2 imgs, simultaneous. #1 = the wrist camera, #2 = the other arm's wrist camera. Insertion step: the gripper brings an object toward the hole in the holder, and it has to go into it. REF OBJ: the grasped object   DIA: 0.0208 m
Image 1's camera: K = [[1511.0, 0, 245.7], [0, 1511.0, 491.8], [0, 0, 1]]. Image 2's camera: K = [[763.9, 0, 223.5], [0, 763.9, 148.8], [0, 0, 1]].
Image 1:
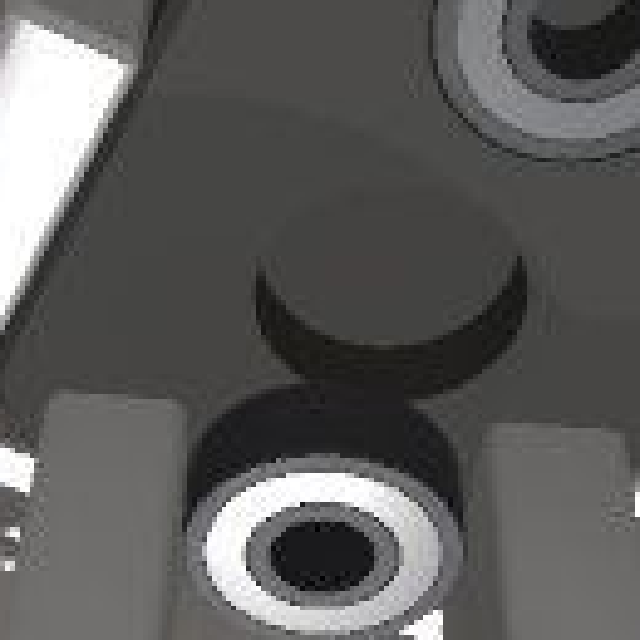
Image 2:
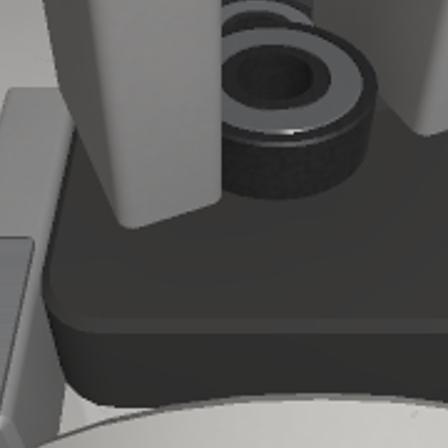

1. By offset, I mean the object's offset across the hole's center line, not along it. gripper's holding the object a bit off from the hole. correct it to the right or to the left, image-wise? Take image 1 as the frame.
to the right
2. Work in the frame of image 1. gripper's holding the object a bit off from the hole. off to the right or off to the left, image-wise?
to the left
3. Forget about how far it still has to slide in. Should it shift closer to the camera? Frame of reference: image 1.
Yes
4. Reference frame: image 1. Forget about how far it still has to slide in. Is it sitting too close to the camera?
No
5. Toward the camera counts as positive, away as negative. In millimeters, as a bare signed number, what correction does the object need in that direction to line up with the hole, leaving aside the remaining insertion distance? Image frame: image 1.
9
